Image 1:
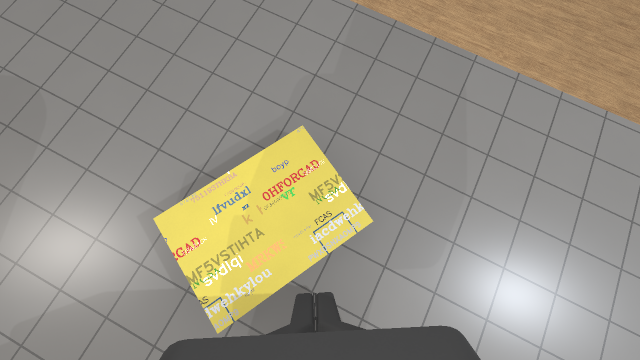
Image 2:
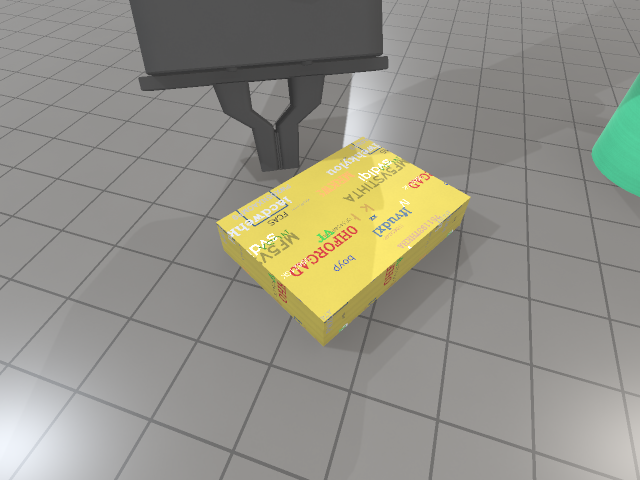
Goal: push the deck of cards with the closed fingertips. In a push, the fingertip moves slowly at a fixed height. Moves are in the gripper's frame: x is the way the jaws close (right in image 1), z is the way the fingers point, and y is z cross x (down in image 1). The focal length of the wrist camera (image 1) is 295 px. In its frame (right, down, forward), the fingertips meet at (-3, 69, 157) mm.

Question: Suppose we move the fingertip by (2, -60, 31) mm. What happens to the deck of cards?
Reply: It slides, and turns counterclockwise by about 40° (seen from above).
